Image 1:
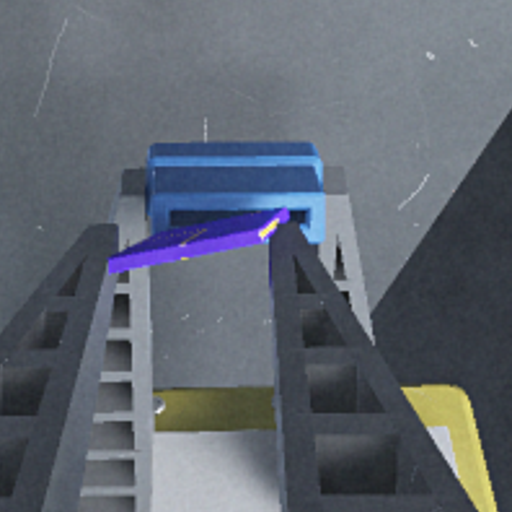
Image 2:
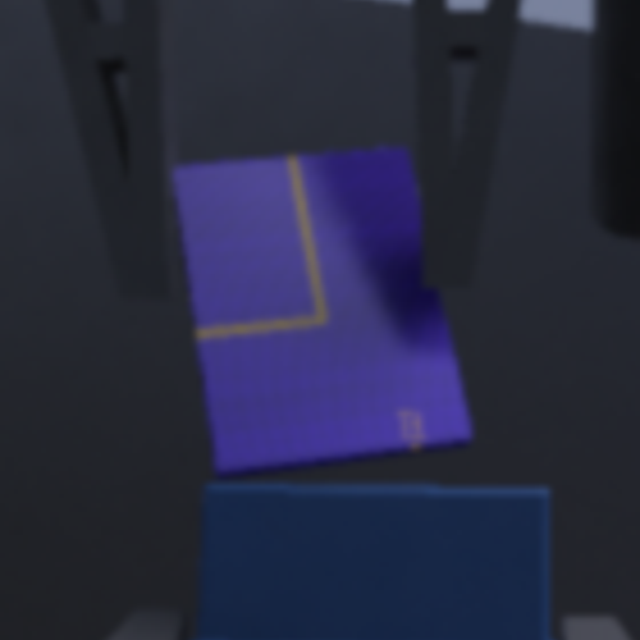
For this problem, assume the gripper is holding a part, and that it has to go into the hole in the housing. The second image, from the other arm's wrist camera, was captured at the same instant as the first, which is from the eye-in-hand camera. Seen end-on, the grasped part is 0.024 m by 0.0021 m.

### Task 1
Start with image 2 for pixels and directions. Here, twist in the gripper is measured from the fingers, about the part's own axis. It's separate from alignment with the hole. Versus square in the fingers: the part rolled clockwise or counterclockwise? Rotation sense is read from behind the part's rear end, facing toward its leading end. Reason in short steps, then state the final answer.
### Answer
Across its leading end, its midline runs from [218, 476] to [470, 443]
Square in the fingers, that would run from [218, 485] to [472, 434]
So it's rolled about 12° counterclockwise
=> Counterclockwise

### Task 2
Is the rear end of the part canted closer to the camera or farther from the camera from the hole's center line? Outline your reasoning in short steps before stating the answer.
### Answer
If it were straight, the part would be seen about 91° from end-on
It's seen about 108° from end-on
Its rear end leans 108 - 91 = 17° farther from the camera, so its leading end points closer to the camera
=> Farther

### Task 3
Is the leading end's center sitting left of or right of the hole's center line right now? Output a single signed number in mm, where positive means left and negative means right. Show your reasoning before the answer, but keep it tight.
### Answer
Leading end at [346, 459], hole at [378, 487]
Gap along the axis ≈ 2.4 mm
Pushed straight in, it lands at [346, 486]
Its miss has a component of 32.0 px left
Scale that way ≈ 10.8 px/mm
Offset = 32.0 / 10.8 = 3.0 mm
=> 3.0

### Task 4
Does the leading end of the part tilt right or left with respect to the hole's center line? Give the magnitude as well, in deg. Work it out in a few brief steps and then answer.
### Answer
Leading end at [346, 459]
30 mm back along its center line: [293, 178]
If it were straight, that would be at [354, 142]
The difference has a component of 62.6 px left
At about 10.18 px/mm, that's 62.6 / 10.18 = 6.1 mm
Its rear end leans asin(6.1 / 30) = 12° that way, so its leading end points right
=> Right, 12°

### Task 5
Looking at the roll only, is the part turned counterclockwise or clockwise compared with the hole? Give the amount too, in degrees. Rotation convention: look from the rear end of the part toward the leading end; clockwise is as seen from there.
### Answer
Counterclockwise, 14°

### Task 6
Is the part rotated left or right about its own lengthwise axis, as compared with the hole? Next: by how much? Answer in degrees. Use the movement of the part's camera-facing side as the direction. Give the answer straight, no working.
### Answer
Right, 14°
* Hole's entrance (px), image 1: [238, 219]
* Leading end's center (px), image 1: [222, 225]
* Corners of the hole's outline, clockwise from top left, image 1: [168, 212], [307, 210], [307, 226], [168, 228]
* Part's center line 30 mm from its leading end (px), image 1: [185, 249]
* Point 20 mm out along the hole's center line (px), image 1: [245, 271]
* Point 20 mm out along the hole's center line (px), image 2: [382, 272]
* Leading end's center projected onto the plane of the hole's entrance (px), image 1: [221, 219]
